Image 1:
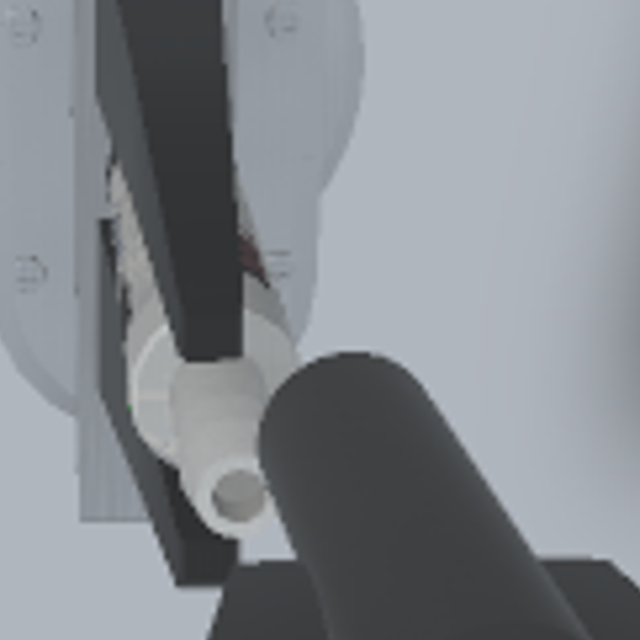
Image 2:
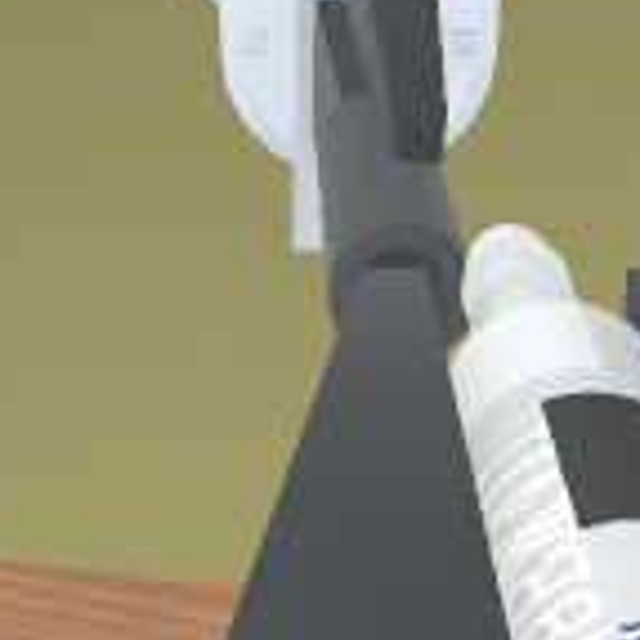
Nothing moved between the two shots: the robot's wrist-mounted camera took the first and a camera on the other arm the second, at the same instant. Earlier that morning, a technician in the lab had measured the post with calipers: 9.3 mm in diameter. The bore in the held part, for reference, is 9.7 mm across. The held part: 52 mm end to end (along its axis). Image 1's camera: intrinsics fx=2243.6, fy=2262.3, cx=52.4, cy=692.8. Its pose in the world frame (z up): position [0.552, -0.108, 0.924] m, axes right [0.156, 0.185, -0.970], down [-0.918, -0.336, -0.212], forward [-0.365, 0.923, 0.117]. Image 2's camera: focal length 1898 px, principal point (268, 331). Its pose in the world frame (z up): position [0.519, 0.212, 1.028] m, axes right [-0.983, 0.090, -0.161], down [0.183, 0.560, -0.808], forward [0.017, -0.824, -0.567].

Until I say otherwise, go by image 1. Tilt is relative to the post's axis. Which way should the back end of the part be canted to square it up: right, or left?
It should be canted left.

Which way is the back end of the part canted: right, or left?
It's canted right.

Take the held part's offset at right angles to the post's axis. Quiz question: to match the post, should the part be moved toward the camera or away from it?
Away from it

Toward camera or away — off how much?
6 mm toward the camera.
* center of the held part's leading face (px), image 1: (346, 439)
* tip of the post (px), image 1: (239, 496)
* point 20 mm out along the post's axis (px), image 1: (259, 588)
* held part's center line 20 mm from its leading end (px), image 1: (395, 532)
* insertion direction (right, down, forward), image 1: [0.00, -0.42, 0.91]
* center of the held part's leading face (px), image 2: (402, 296)
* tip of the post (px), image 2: (507, 263)
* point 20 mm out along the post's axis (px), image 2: (484, 187)
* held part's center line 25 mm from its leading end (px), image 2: (387, 217)
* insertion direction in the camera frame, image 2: [0.00, 0.40, -0.92]
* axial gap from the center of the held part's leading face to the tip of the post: 10 mm
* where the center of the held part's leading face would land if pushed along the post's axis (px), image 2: (410, 340)
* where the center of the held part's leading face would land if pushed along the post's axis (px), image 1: (332, 398)

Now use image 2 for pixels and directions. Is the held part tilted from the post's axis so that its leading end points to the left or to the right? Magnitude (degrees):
right, 0.7°

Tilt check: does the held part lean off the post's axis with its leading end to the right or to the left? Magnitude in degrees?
right, 0.7°
